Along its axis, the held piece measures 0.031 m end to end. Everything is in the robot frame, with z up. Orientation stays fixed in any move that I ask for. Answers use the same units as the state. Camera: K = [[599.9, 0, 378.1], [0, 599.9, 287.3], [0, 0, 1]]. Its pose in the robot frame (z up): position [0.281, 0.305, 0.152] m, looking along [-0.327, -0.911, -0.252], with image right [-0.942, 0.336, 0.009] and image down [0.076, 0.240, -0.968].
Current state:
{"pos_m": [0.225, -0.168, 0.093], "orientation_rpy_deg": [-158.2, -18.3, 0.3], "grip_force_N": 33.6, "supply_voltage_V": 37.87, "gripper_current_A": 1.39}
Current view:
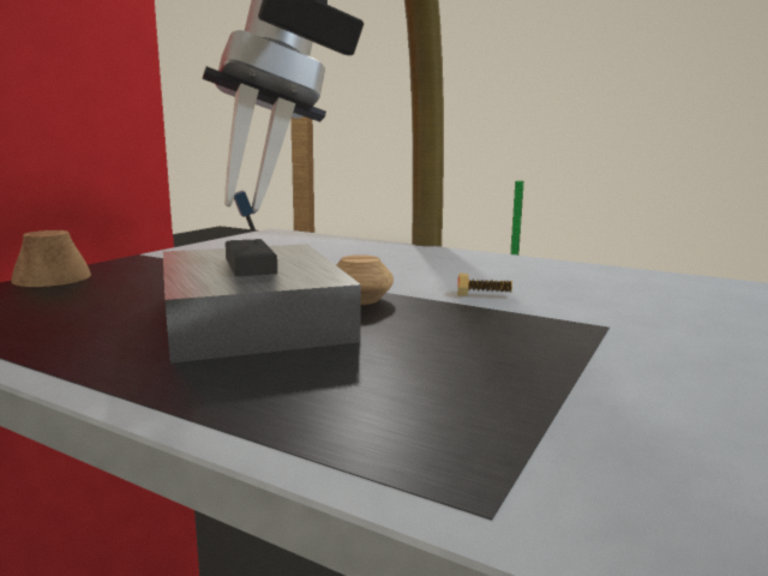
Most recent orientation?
[-158.2, -18.3, 0.3]
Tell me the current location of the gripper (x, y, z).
[0.225, -0.168, 0.093]
